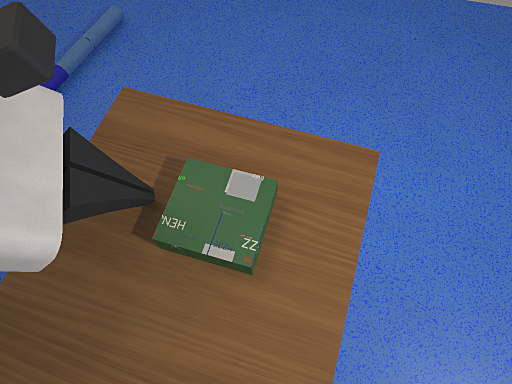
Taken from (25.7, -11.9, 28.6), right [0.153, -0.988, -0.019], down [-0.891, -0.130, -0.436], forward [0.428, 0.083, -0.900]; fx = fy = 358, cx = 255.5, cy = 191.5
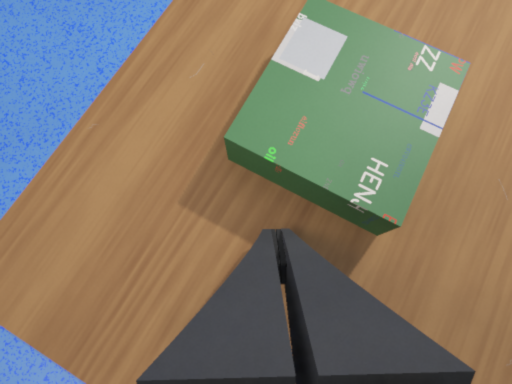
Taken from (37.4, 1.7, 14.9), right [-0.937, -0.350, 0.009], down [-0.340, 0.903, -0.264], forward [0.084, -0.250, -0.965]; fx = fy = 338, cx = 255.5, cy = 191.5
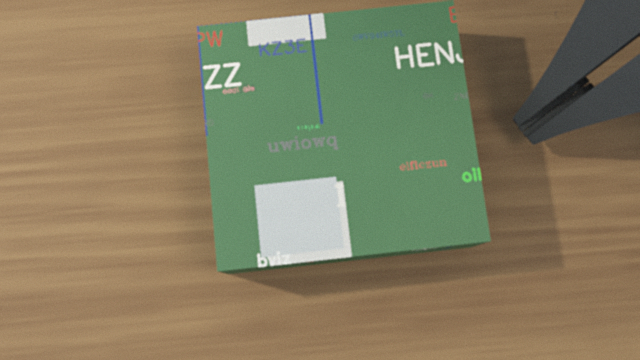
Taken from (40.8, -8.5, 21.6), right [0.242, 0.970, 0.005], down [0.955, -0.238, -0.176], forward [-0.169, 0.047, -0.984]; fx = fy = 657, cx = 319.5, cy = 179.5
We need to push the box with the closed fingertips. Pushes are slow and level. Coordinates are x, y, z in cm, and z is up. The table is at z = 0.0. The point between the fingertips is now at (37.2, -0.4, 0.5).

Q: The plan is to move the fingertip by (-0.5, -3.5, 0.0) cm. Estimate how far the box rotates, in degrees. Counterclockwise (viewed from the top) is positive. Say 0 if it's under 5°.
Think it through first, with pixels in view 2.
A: The push goes from (275, 237) to (313, 168).
In view 2, it goes mostly up.
The center of mass is at (343, 113). Projected to the push's height, it's at (339, 120).
The push's line passes through the center of mass.
Pushing up, through the center of mass, slides it with almost no turn.
Answer: 0
